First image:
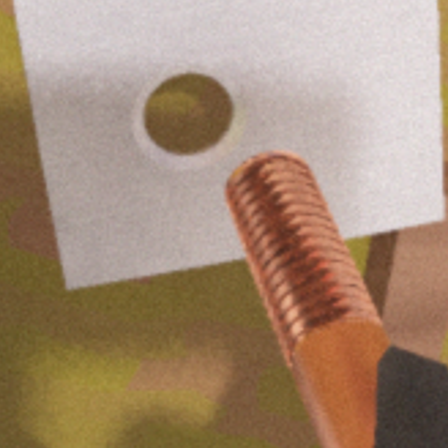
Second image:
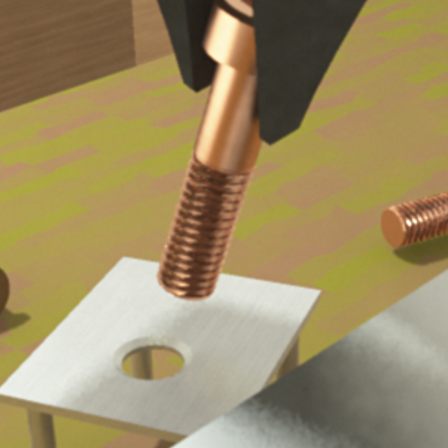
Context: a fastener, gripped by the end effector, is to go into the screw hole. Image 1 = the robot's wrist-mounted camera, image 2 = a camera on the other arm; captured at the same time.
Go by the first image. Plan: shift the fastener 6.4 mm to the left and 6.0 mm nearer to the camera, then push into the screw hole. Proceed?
Not yet. Tilt the fastener's rear end 17° nearer to the camera, pivoting on its tip. Then make that move, and slide it straight in.
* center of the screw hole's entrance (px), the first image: (189, 118)
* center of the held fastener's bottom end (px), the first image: (267, 182)
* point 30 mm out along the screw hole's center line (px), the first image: (229, 228)
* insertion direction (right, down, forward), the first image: [-0.28, -0.37, 0.89]
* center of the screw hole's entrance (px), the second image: (152, 357)
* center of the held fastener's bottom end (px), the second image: (185, 284)
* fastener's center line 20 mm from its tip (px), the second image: (212, 196)
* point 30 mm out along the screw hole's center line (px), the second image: (143, 220)
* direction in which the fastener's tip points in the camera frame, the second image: [-0.26, 0.80, 0.54]
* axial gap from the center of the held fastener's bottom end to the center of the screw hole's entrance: 13.2 mm
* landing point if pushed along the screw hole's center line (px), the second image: (187, 341)
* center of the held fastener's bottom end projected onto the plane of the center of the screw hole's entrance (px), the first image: (247, 137)
